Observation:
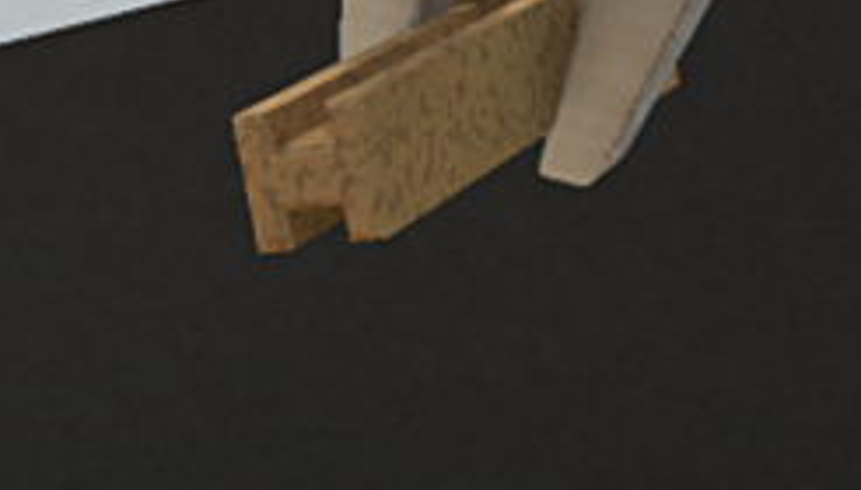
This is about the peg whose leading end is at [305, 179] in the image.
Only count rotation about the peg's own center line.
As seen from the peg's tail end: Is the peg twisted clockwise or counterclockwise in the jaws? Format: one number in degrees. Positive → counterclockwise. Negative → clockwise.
-25

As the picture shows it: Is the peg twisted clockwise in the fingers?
No

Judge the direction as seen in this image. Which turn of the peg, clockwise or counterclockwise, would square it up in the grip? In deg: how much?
Clockwise, 25°
